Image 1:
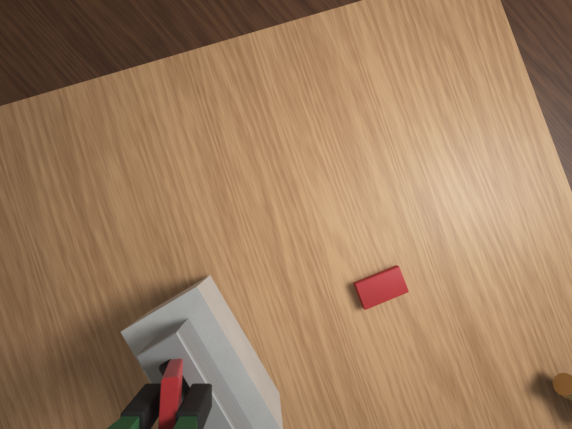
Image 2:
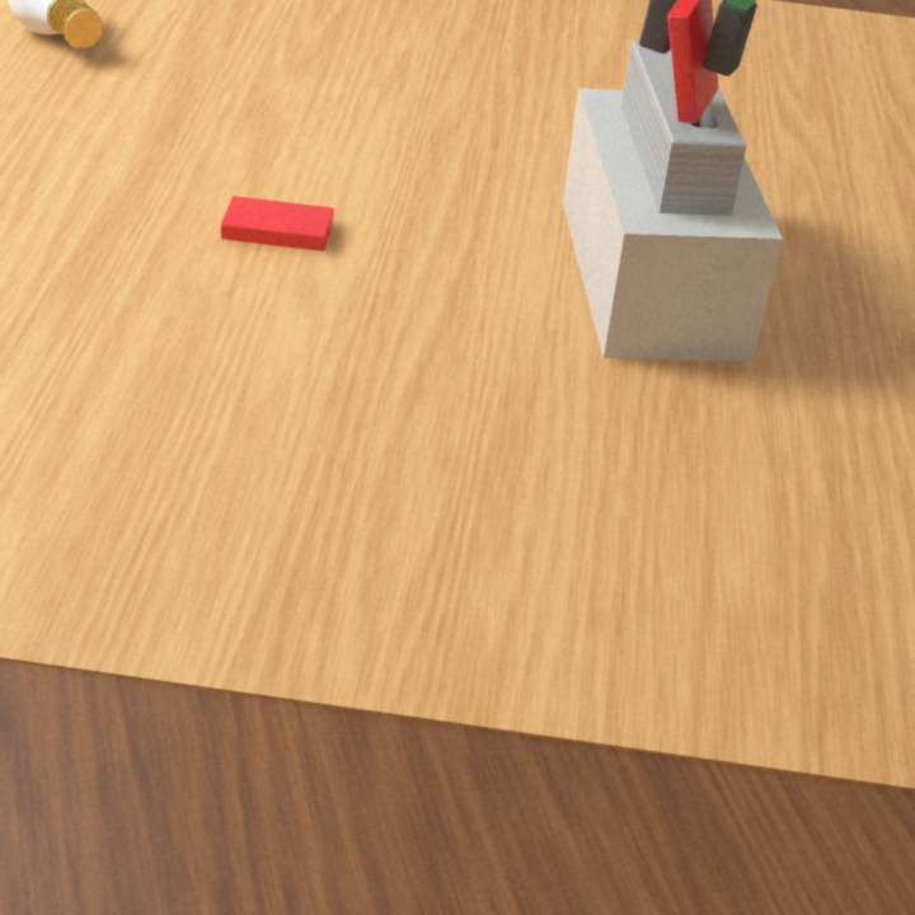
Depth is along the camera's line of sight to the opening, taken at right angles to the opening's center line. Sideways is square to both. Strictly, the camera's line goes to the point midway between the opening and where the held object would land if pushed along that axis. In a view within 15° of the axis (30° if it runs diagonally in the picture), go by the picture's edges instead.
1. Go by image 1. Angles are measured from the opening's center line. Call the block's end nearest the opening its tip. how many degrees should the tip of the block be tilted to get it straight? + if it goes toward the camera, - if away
+15°
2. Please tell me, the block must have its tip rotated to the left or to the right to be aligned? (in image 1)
To the right.
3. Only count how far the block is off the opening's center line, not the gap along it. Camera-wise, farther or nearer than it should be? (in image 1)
Nearer
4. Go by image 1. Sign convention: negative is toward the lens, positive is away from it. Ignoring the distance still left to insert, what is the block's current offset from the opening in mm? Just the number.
-0.9
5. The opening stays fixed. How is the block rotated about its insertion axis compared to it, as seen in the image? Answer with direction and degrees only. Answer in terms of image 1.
clockwise 31 degrees
